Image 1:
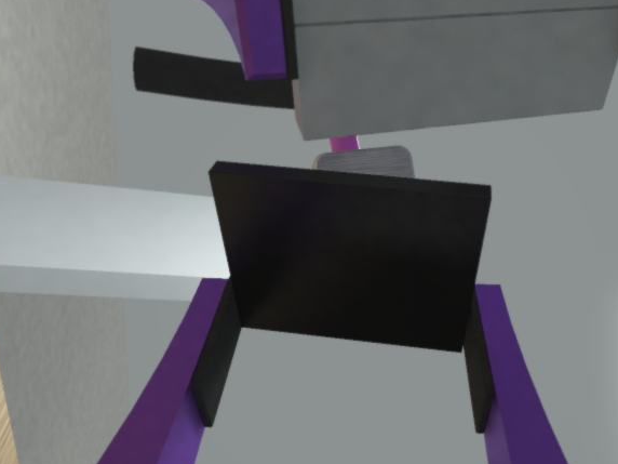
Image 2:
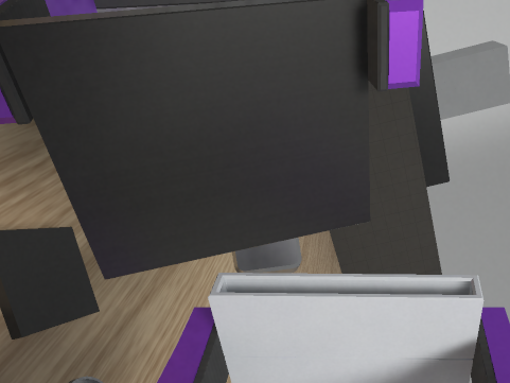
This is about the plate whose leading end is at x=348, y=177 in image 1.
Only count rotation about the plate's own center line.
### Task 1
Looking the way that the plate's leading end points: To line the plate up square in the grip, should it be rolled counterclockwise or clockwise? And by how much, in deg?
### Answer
7° clockwise

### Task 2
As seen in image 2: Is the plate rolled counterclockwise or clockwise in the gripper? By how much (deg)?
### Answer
7° counterclockwise

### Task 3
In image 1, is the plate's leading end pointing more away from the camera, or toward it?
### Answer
toward
